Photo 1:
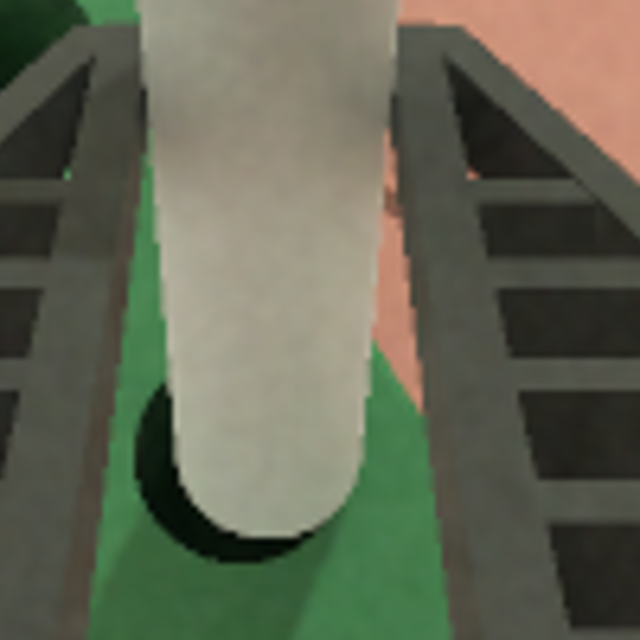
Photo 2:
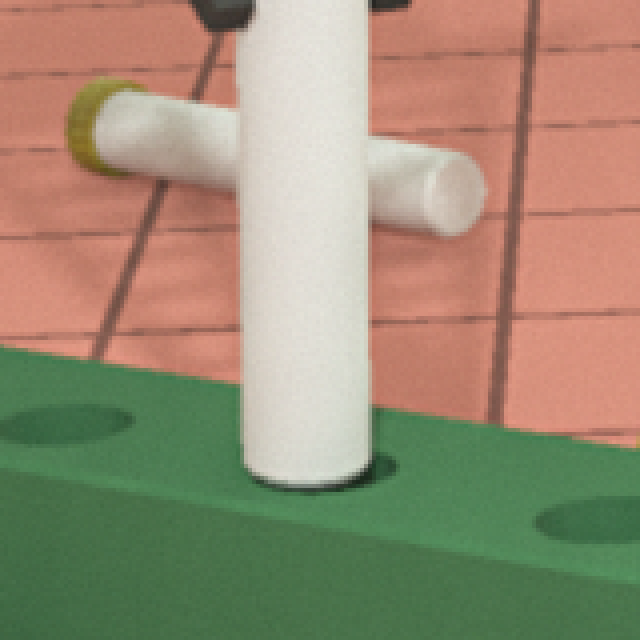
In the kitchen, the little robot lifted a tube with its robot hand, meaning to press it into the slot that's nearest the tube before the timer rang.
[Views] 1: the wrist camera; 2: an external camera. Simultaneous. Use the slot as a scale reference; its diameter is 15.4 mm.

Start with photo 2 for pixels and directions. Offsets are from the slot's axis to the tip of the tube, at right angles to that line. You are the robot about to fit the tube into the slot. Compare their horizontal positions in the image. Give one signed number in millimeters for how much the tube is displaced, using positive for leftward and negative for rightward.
+2 mm
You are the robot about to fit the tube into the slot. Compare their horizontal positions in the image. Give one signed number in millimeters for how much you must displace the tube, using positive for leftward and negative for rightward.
-2 mm
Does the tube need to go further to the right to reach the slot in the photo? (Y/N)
Y
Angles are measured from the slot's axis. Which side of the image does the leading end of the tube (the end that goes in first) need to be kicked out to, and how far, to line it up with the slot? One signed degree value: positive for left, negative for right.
-3°
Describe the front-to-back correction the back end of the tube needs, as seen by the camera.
Leaning away from the camera
